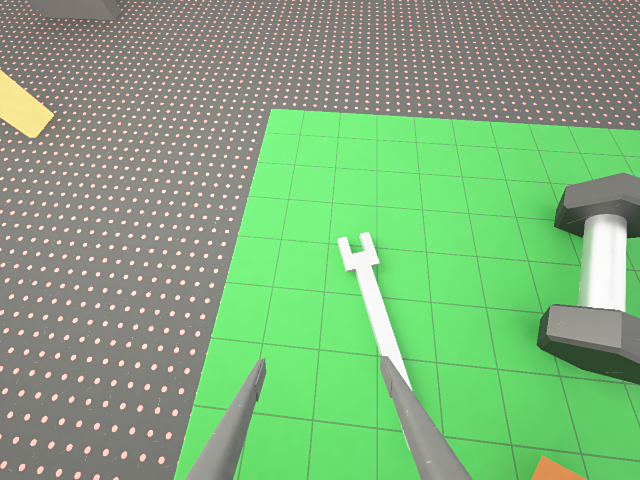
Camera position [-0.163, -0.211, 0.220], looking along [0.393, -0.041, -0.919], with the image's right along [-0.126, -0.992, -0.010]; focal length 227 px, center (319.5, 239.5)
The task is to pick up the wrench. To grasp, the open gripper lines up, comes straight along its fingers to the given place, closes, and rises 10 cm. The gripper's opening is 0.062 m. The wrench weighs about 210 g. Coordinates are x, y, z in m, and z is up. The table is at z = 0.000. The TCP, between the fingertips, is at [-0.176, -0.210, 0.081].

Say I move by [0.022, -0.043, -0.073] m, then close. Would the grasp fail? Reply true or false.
false
